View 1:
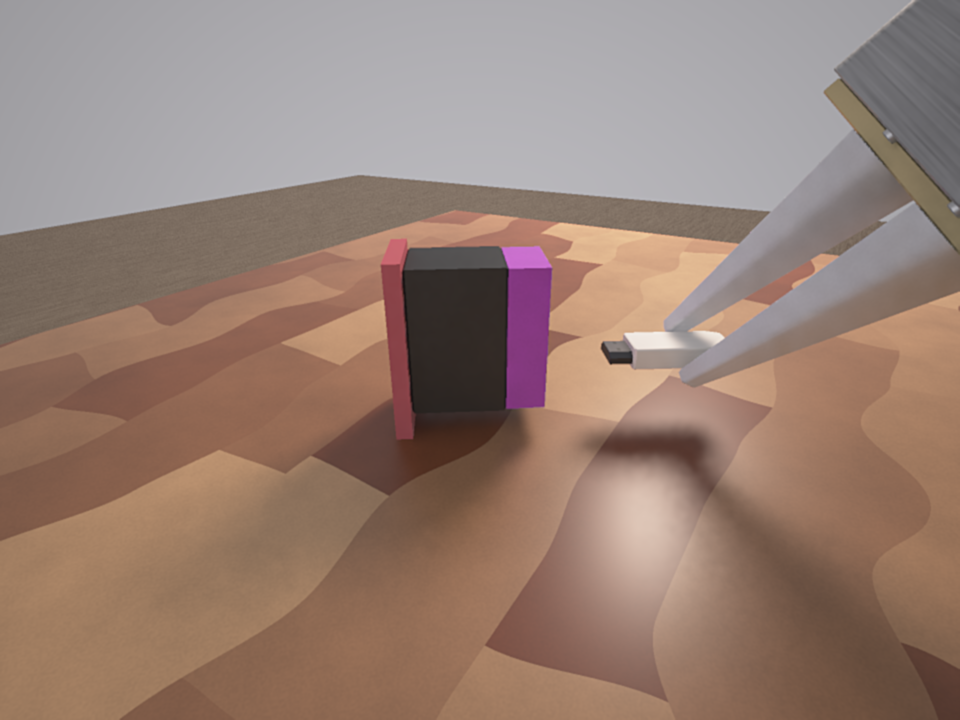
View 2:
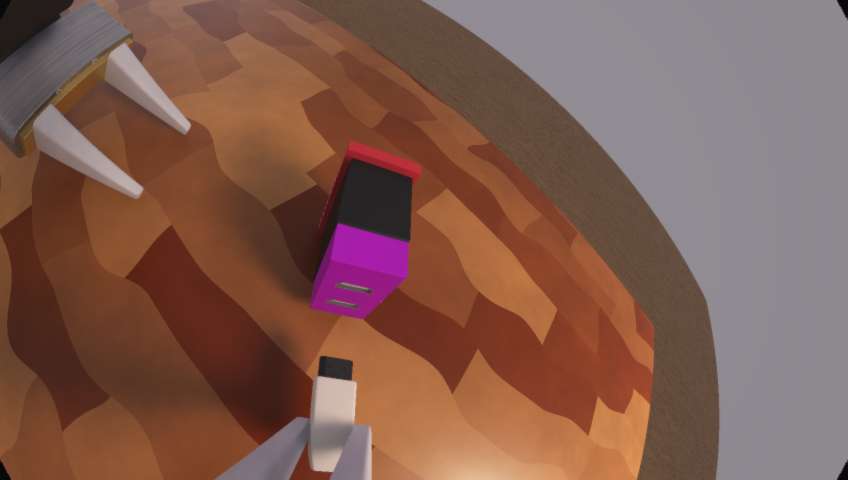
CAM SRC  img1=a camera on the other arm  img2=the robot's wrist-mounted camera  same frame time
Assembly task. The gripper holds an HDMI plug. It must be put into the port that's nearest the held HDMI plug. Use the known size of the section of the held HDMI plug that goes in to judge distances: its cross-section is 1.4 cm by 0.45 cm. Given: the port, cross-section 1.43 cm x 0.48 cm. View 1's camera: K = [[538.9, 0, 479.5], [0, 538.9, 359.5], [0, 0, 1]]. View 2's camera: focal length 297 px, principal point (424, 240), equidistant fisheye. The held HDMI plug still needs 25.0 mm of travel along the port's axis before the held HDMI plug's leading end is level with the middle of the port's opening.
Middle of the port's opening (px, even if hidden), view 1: (541, 353)
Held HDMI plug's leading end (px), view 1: (605, 351)
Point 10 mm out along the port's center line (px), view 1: (567, 352)
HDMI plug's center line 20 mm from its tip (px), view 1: (655, 350)
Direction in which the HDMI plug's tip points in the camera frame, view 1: [-1.00, 0.03, -0.04]
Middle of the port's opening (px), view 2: (342, 303)
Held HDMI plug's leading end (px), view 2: (336, 358)
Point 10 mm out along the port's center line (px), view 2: (340, 325)
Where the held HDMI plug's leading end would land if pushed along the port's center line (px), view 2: (342, 304)
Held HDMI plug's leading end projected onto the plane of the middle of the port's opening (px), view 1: (541, 353)
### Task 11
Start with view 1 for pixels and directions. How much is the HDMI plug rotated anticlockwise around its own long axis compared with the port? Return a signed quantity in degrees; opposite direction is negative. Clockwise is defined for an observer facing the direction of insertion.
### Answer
0
